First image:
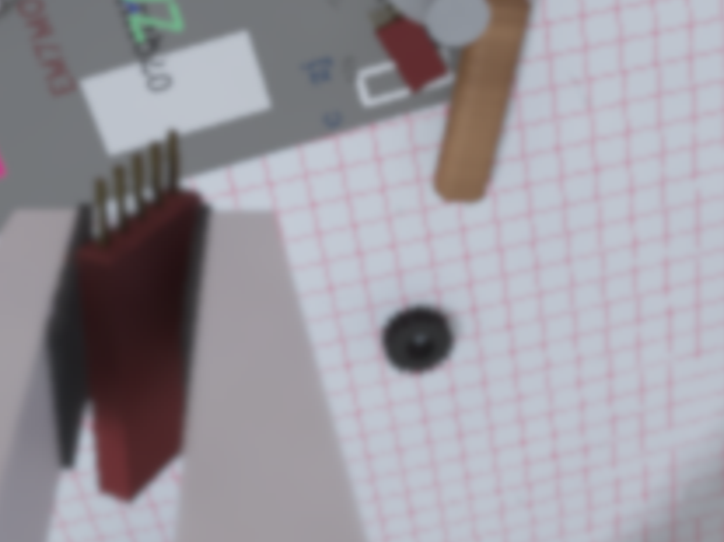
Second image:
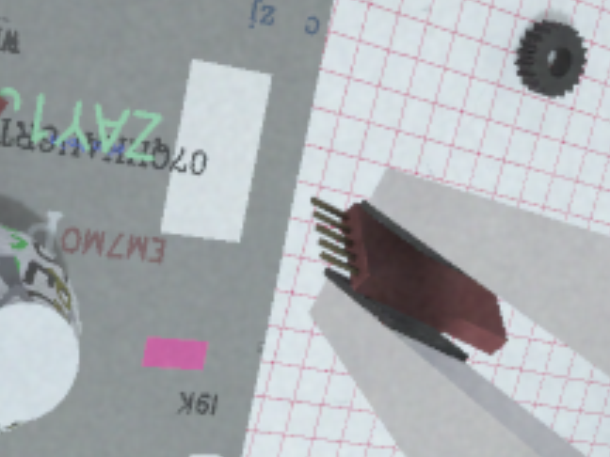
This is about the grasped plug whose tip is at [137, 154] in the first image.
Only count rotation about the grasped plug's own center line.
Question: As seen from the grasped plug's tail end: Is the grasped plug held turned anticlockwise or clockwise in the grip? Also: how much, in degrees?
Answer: anticlockwise, 29°
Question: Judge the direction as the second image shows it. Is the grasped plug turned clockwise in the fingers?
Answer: yes
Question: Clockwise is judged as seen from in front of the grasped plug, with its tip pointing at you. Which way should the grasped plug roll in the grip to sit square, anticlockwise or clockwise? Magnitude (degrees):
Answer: anticlockwise, 29°
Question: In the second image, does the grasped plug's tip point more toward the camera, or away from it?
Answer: toward
